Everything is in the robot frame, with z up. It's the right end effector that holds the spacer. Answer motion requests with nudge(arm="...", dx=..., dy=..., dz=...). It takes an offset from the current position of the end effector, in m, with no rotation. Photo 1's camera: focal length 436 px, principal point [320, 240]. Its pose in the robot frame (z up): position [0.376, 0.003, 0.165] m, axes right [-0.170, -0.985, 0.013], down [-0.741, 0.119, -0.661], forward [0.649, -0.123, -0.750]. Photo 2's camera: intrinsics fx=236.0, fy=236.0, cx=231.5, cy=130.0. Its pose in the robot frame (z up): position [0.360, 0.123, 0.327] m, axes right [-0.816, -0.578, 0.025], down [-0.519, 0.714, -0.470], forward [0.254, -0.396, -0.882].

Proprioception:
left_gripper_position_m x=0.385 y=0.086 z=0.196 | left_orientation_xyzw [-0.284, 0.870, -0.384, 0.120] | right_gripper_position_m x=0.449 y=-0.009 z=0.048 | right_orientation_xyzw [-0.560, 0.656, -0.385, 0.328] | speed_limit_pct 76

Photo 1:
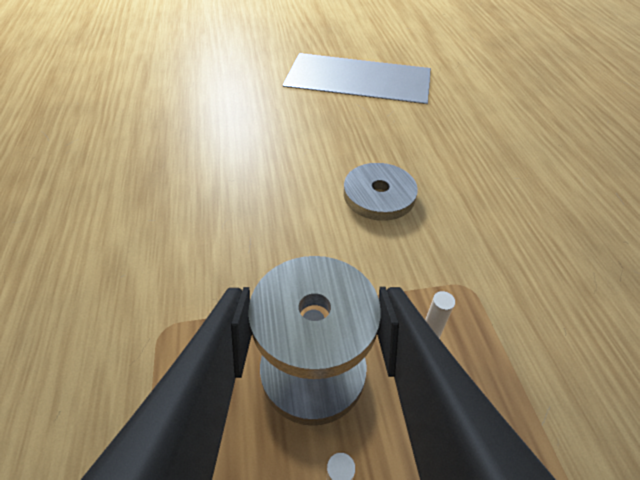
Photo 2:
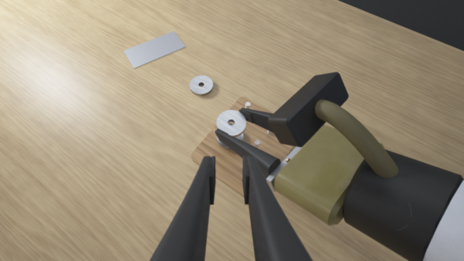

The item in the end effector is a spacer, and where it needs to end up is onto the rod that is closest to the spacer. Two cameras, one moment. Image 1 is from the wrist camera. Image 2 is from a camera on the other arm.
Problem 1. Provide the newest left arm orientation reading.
[-0.284, 0.870, -0.384, 0.120]

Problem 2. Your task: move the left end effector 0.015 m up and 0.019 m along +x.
nudge(arm="left", dx=0.019, dy=0.000, dz=0.015)
